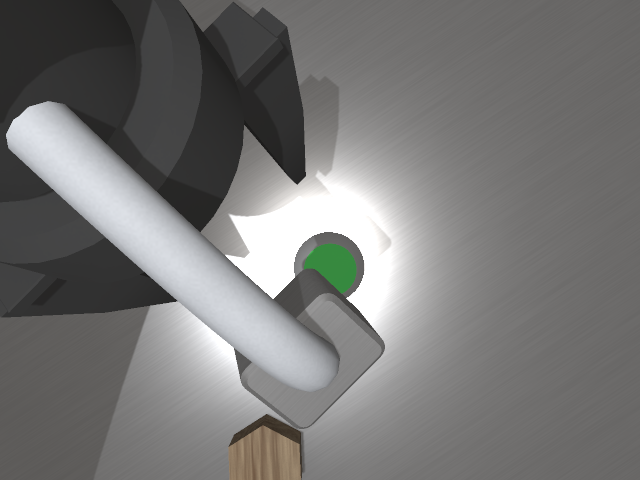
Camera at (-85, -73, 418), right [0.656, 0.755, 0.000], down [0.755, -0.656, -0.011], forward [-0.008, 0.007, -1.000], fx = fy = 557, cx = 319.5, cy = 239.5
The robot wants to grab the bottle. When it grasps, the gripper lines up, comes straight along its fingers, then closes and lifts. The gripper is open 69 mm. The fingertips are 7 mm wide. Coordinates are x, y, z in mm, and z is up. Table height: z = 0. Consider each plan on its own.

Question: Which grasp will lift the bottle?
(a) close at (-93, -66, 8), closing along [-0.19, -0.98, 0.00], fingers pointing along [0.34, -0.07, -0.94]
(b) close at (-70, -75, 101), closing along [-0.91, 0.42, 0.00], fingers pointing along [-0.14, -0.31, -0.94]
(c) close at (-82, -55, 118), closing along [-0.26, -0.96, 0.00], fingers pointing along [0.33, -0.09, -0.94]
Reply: (b)
